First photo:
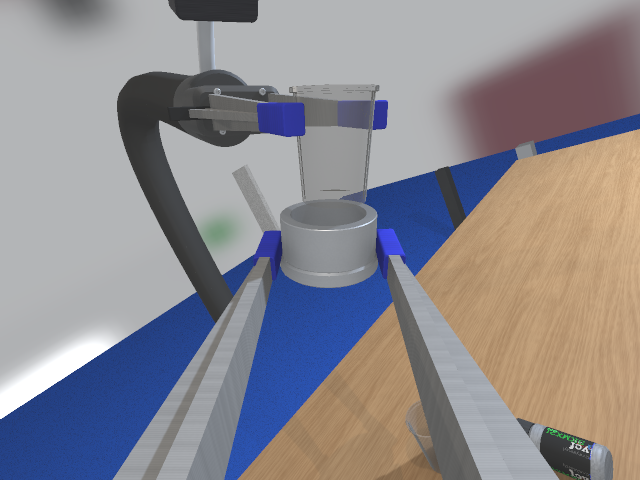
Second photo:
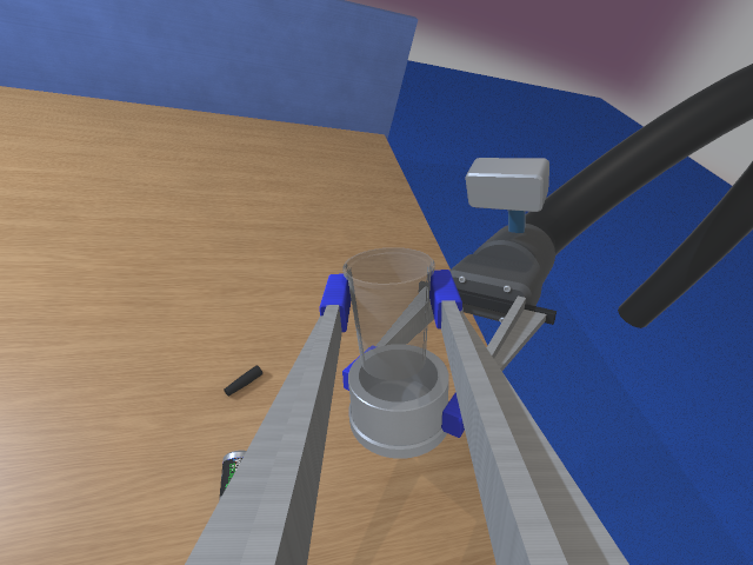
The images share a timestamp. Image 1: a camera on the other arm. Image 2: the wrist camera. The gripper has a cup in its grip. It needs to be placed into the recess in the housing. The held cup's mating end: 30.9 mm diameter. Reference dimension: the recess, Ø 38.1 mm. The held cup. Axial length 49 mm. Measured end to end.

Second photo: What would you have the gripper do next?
It's lined up and straight, so push it straight in.
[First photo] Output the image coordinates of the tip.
(334, 199)
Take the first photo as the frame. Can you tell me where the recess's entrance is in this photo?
(328, 212)
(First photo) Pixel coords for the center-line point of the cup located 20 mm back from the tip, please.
(334, 157)
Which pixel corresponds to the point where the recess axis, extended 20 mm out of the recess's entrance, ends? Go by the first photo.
(327, 172)
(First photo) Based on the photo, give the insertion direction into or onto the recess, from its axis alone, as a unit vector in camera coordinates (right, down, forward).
[0.03, 0.92, 0.40]
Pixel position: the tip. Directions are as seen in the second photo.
(393, 358)
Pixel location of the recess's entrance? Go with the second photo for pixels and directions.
(398, 373)
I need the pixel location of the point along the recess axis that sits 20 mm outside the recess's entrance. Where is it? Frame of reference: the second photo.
(397, 338)
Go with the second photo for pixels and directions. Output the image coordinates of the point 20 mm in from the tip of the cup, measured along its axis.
(391, 323)
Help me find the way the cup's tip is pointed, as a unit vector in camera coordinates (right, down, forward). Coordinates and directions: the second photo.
[0.06, 0.90, 0.44]
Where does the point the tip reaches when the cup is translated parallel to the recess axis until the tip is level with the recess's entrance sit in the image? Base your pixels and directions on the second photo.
(393, 370)
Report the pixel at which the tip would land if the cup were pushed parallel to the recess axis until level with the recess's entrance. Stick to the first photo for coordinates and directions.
(334, 212)
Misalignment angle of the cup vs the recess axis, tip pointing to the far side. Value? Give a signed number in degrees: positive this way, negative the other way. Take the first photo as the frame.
-0.2
